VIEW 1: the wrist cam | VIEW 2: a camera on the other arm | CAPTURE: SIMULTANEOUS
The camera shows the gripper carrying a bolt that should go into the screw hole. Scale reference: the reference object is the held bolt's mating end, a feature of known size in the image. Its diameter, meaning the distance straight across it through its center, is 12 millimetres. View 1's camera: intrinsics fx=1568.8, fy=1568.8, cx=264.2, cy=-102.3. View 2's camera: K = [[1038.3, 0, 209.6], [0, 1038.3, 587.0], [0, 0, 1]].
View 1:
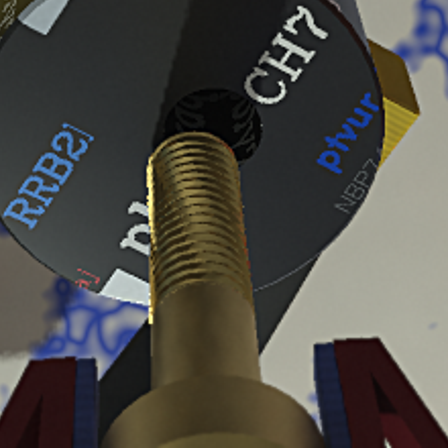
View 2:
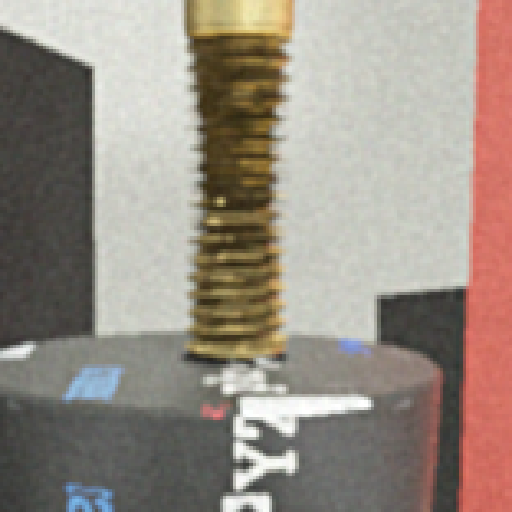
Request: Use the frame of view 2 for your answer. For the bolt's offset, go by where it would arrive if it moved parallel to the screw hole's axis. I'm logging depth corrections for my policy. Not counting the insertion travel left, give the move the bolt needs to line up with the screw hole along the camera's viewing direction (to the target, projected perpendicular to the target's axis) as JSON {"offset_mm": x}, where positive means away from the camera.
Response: {"offset_mm": 5}
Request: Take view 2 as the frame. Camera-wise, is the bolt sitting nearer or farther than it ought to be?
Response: nearer
